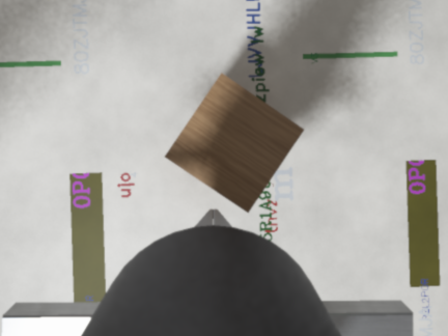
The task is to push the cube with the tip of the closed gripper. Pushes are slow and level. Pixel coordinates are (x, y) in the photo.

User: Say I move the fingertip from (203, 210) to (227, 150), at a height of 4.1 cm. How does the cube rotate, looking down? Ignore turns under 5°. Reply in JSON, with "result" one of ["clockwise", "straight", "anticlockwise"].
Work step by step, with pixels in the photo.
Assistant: In the photo, it goes mostly up.
The center of mass is at (231, 137).
The push's line passes through the center of mass.
Pushing up, through the center of mass, slides it with almost no turn.
Answer: {"result": "straight"}
